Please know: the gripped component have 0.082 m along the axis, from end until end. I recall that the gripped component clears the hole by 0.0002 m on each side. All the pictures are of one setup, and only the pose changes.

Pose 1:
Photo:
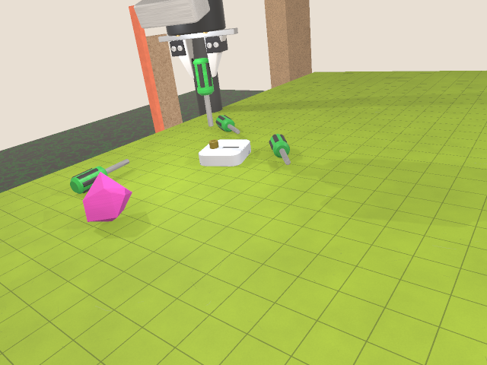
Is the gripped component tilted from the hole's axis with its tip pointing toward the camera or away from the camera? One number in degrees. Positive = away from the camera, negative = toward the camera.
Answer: 0
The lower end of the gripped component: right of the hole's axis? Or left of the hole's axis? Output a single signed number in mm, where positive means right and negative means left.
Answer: 0.0
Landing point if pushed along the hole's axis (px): [213, 140]

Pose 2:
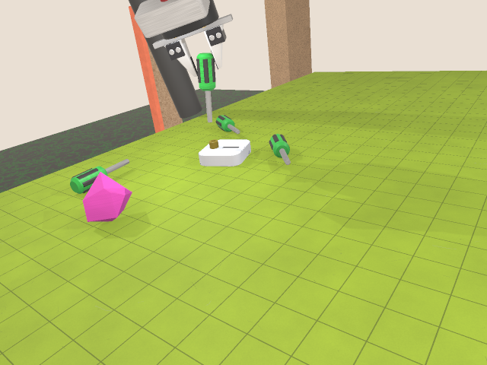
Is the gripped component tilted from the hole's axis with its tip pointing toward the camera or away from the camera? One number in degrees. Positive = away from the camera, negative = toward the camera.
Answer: +2
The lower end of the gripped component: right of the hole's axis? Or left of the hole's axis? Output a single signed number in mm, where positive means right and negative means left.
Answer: -0.5
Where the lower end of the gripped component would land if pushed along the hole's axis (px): [213, 141]
